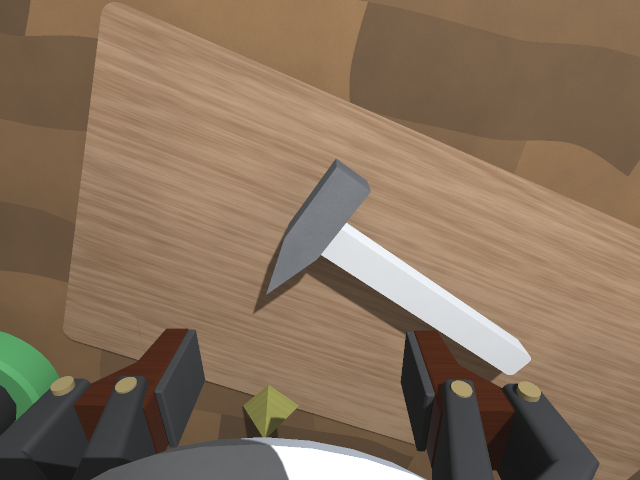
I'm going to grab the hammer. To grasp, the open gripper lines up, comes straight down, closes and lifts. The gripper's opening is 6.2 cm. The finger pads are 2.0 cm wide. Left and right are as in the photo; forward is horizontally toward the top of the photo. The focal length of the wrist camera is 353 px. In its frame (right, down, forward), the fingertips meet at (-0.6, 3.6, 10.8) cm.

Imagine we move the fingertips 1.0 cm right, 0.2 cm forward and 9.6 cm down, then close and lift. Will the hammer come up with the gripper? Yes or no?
Yes
